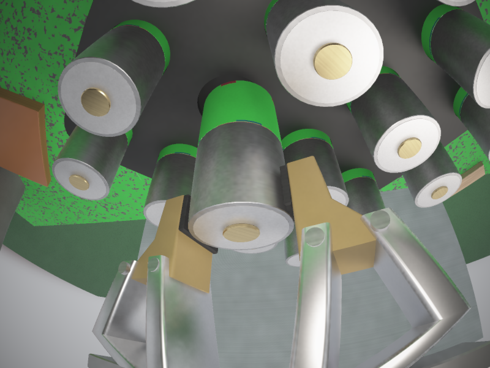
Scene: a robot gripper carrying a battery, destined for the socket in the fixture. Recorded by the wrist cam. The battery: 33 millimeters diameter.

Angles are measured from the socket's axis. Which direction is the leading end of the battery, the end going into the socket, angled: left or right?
left

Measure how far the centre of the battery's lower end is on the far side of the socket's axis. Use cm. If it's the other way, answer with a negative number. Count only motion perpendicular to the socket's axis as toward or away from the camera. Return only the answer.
-0.22

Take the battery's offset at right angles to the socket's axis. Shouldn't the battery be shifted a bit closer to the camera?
No

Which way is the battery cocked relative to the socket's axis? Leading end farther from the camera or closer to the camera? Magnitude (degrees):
closer, 1°
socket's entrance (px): (230, 104)
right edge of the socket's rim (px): (264, 106)
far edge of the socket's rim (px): (229, 130)
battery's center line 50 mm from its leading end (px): (240, 201)
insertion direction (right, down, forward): [0.00, -0.79, 0.62]
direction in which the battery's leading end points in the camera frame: [-0.03, -0.80, 0.60]
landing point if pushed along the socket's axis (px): (239, 101)
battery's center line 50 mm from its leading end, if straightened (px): (236, 199)
